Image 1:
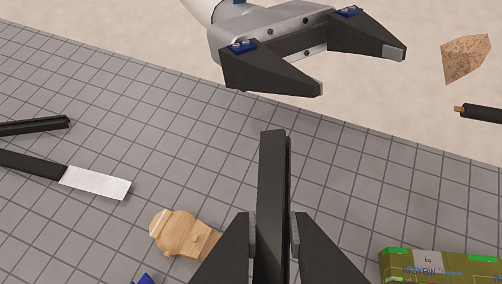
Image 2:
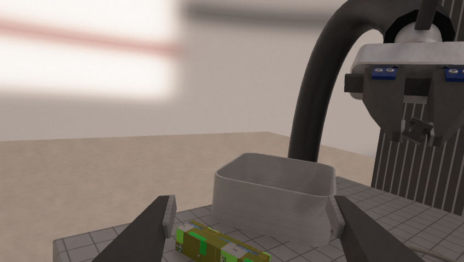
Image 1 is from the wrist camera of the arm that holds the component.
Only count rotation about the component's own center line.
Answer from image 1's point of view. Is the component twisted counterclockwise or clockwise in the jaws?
Counterclockwise

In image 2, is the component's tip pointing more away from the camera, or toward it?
Toward
